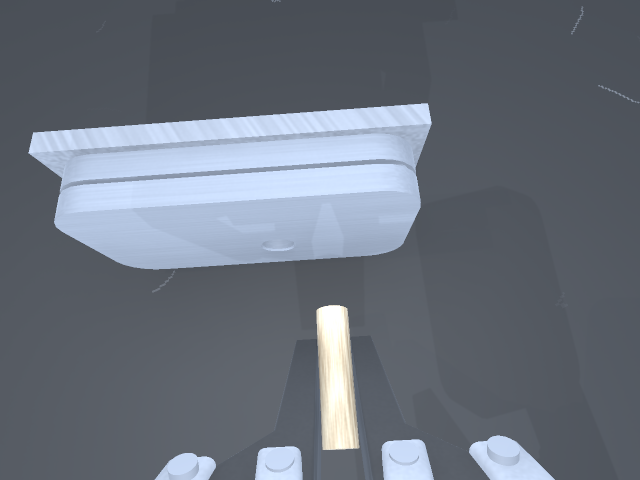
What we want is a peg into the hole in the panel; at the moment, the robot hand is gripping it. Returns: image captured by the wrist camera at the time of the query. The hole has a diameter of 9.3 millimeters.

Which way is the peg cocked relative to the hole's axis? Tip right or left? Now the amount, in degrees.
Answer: Right, 1°
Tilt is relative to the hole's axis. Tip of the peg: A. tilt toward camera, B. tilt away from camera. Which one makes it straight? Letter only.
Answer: A
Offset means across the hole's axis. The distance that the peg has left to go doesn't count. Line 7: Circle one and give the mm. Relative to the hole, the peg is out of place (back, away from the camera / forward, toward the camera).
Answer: Back, away from the camera, 4 mm
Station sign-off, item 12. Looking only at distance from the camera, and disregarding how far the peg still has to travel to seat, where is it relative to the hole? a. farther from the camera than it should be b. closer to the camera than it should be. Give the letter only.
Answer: a
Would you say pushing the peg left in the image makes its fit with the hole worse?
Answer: No
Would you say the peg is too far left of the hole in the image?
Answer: No
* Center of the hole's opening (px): (278, 245)
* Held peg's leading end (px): (331, 310)
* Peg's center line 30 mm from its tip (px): (339, 425)
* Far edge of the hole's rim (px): (279, 250)
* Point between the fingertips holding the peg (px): (335, 367)
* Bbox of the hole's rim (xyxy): [262, 240, 294, 250]
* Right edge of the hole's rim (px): (294, 244)
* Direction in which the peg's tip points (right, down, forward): [-0.04, -0.87, 0.49]
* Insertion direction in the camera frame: [-0.05, -0.94, 0.35]
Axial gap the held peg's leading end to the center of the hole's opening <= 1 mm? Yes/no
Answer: No
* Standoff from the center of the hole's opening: 19 mm
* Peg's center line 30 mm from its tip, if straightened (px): (339, 425)
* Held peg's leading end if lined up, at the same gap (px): (279, 310)
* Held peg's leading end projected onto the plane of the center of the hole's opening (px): (327, 247)
